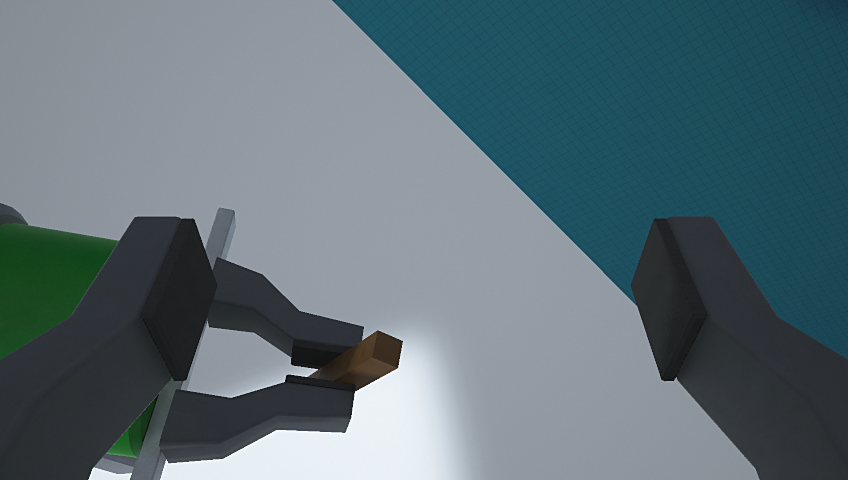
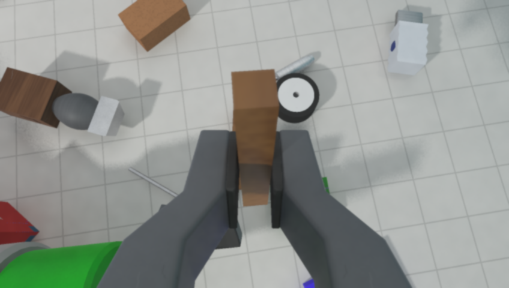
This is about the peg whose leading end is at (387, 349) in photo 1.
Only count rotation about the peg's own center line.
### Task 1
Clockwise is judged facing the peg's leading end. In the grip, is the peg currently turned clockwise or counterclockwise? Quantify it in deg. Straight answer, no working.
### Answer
Clockwise, 5 degrees

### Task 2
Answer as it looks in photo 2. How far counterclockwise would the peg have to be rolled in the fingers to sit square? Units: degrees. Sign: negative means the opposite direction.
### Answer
-5

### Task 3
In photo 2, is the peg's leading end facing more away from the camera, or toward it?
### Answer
Away
